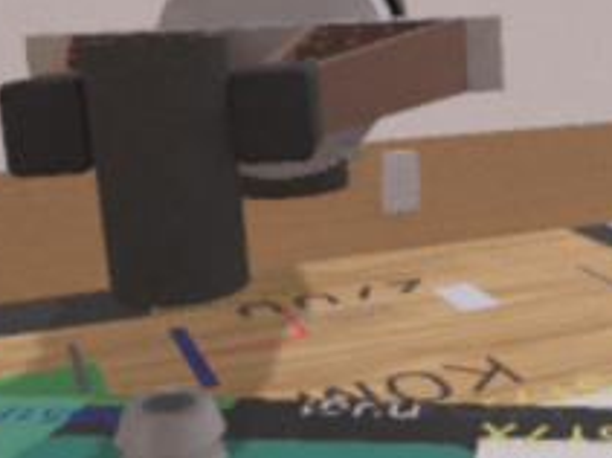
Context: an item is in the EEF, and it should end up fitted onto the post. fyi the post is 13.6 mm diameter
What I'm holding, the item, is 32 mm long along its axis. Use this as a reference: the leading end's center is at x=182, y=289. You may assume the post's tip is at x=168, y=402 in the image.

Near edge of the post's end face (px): x=169, y=418
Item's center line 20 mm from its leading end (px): x=164, y=133
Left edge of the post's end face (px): x=124, y=408
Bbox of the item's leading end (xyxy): [111, 272, 250, 309]
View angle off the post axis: 68 deg
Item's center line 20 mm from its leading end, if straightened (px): x=170, y=133
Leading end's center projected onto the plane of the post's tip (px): x=190, y=397
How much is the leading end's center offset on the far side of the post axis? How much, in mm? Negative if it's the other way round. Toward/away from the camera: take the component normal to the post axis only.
+1
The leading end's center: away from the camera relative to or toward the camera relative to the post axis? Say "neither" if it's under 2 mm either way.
neither
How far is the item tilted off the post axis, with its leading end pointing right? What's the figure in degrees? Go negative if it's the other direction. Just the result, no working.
+2
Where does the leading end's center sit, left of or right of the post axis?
Right
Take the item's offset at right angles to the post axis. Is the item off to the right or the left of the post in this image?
The right
